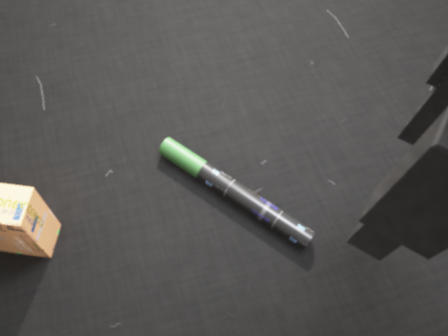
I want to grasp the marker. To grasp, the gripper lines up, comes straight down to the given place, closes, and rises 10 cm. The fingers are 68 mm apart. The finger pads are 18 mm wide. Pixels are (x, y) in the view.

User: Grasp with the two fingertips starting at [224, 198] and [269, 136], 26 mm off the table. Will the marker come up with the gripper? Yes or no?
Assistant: No
